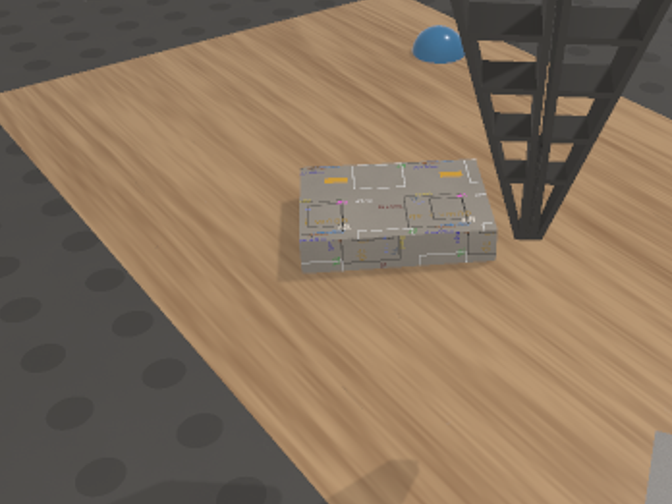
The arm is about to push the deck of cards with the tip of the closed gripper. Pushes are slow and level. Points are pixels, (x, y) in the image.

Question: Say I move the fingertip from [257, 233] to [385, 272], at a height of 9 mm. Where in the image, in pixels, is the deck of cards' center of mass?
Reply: [394, 212]

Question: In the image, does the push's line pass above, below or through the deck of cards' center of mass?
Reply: Below it

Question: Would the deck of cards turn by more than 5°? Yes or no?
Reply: Yes
